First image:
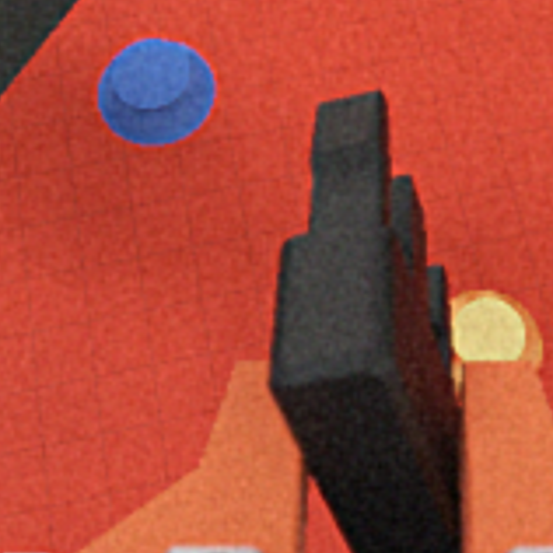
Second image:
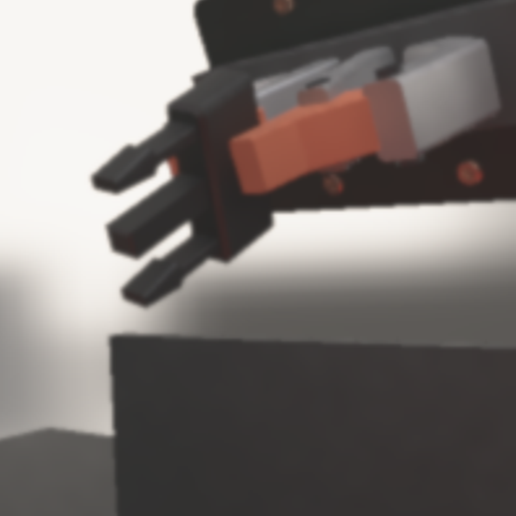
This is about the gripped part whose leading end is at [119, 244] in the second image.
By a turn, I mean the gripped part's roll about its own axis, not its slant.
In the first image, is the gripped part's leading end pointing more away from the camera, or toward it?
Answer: away
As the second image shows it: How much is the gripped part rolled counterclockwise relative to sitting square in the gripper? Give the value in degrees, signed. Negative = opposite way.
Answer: -16
